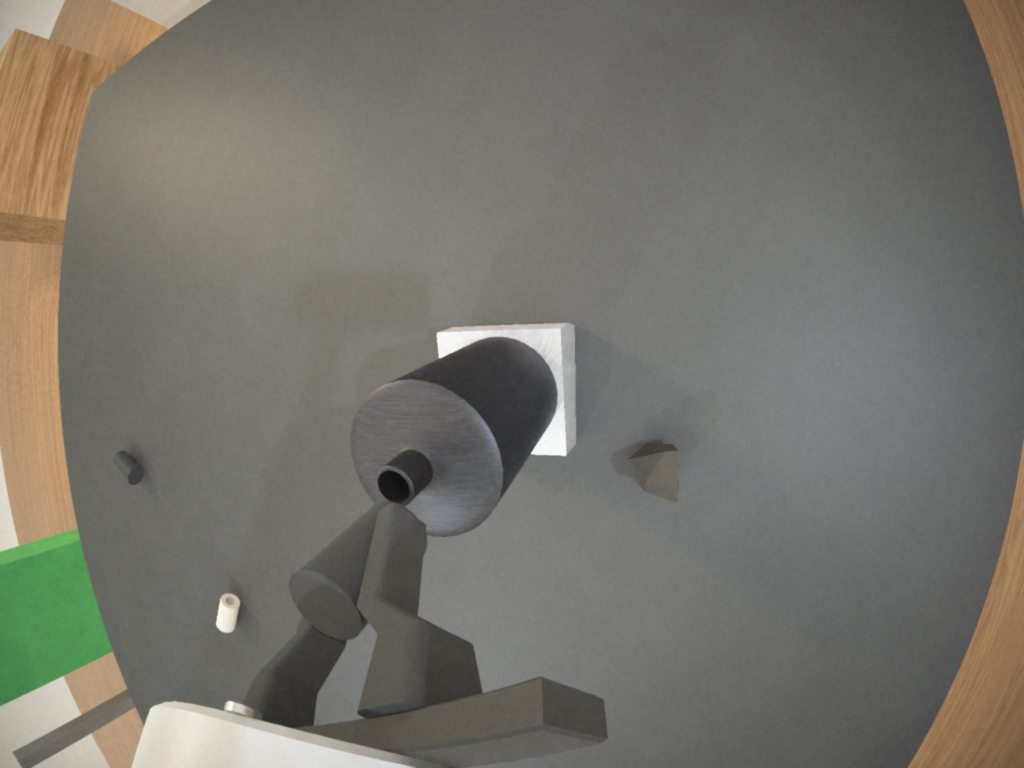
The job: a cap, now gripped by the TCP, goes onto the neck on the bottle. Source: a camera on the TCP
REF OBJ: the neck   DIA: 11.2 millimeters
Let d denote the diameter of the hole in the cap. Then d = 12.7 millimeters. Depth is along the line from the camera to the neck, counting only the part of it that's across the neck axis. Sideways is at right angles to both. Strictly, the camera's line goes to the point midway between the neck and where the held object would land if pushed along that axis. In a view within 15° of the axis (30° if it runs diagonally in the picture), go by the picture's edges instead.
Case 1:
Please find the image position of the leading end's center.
[395, 532]

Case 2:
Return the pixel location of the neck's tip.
[393, 487]

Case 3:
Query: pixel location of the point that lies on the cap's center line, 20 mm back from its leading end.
[351, 578]

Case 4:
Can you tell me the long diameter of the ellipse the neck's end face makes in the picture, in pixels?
45

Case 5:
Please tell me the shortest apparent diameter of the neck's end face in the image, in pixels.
34

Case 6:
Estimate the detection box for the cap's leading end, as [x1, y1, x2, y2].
[365, 500, 428, 562]

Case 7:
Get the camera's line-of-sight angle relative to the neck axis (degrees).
41

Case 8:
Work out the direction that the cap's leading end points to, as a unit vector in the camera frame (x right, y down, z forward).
[0.28, -0.25, 0.93]

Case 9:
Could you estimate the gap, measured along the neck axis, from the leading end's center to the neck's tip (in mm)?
6.6

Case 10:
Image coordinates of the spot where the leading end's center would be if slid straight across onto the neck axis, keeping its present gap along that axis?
[380, 498]

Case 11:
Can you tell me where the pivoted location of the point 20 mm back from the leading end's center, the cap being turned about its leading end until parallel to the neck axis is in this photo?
[351, 578]

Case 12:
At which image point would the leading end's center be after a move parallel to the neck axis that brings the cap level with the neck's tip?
[408, 519]
